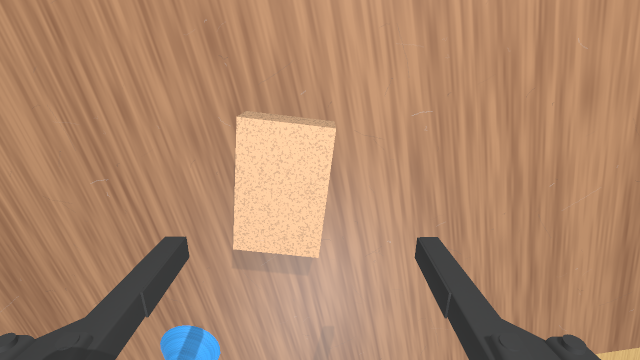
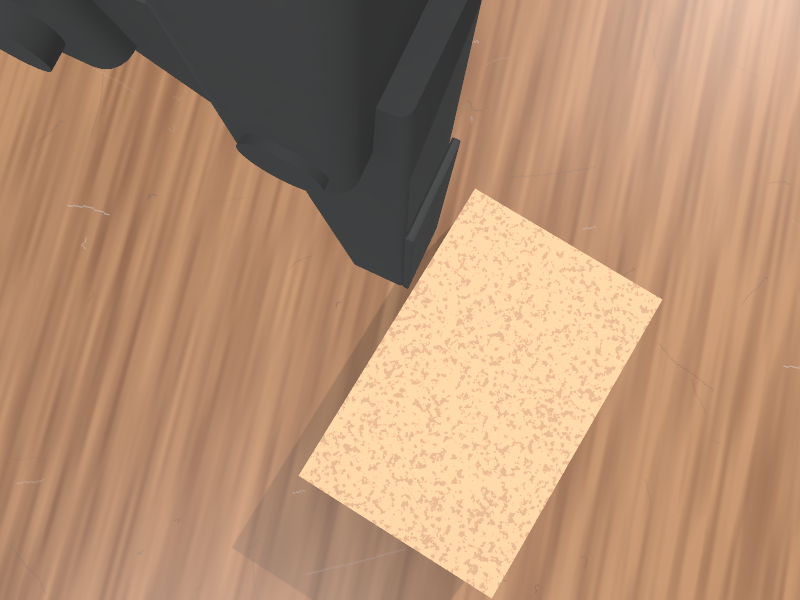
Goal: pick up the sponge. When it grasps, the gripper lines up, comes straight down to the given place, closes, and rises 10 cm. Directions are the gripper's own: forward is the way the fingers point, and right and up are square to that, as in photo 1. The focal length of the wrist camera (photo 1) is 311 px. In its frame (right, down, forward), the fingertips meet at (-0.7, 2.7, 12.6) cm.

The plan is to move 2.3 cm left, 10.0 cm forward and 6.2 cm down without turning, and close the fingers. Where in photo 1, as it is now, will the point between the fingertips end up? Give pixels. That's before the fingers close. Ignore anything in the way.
(280, 246)

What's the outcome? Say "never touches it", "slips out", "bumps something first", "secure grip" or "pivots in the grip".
slips out
